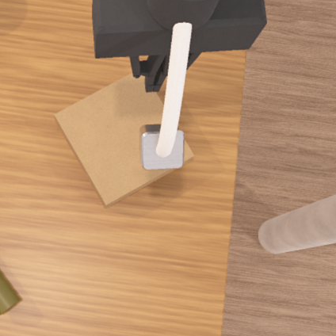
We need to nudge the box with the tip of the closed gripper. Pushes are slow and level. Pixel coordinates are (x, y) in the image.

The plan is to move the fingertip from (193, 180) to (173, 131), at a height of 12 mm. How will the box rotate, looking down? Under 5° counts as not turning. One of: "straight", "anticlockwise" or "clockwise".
anticlockwise
